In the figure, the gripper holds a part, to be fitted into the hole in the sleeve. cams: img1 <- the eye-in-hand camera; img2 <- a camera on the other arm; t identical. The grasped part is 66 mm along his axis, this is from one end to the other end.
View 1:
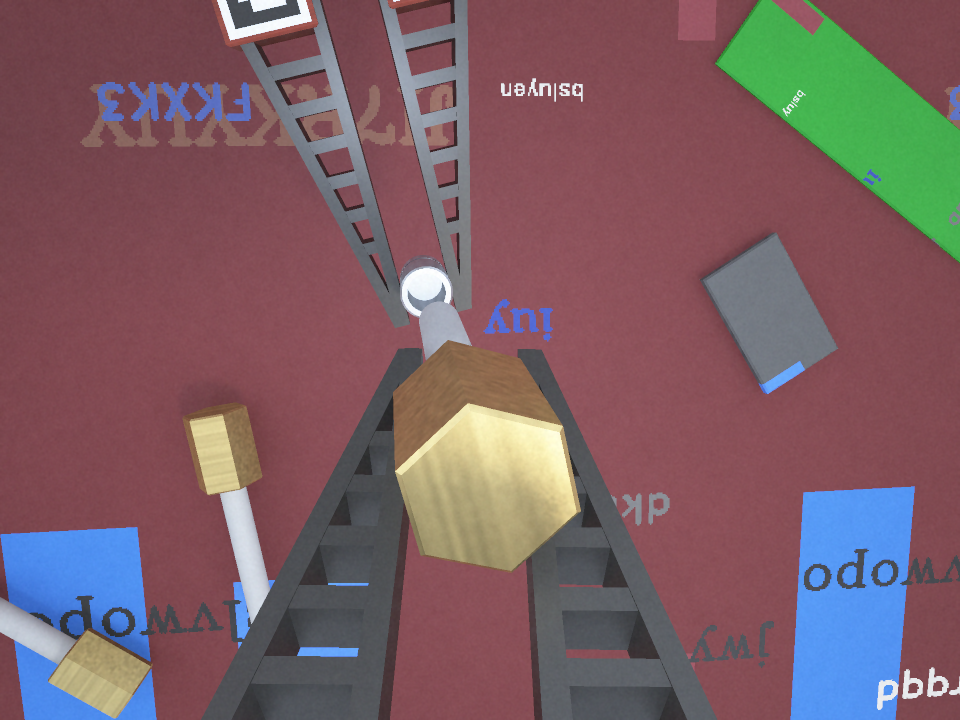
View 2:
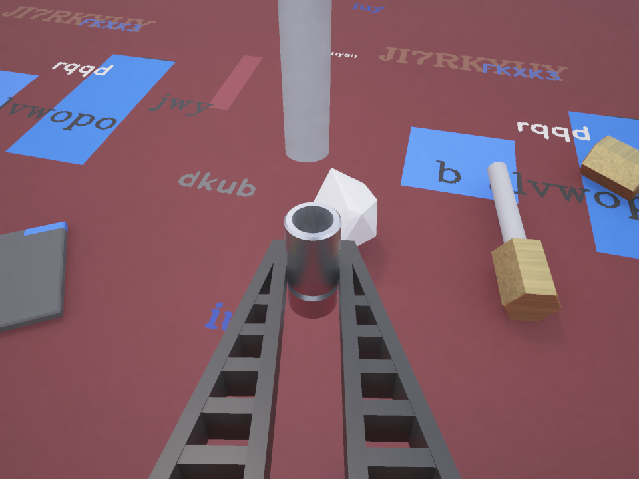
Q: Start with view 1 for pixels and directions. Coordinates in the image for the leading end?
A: [439, 321]
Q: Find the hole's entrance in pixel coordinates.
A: [426, 293]
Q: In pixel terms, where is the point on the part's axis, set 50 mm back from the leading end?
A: [471, 427]
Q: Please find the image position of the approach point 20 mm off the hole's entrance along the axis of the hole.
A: [430, 311]
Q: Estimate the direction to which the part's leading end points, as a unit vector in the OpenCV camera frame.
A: [-0.13, -0.29, 0.95]
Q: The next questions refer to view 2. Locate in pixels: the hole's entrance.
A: [312, 218]
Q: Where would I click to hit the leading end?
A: [307, 151]
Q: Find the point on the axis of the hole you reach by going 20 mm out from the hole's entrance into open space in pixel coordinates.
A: [312, 117]
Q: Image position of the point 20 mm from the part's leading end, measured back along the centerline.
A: [305, 24]
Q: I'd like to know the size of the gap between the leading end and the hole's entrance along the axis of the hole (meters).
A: 0.012 m
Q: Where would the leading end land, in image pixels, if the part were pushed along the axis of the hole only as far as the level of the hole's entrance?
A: [307, 205]
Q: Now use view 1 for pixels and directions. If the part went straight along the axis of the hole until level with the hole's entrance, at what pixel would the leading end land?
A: [436, 309]
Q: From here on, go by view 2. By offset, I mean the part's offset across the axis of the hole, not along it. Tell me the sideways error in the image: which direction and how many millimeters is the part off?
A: Left, 1 mm
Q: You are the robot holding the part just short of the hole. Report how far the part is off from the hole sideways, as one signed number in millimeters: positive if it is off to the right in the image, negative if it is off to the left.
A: -1 mm
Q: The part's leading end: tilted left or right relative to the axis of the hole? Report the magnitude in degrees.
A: 0°
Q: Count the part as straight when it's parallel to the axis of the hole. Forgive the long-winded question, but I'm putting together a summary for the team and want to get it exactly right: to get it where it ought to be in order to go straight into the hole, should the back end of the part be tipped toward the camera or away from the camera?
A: Toward
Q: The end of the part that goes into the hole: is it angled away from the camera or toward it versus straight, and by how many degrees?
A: Toward the camera, 3°
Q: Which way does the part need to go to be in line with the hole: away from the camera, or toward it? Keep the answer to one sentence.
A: It needs to go toward the camera.
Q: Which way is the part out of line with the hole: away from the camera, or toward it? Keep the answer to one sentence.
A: It is out of line away from the camera.
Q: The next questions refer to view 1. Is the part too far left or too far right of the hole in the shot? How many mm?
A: Right, 2 mm
